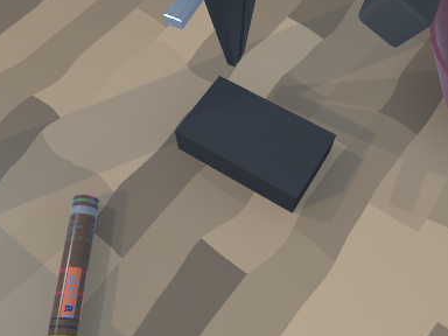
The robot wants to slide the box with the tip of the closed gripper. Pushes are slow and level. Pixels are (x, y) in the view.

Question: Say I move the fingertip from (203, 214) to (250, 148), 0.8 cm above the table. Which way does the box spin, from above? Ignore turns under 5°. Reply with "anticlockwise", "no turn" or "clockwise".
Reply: no turn
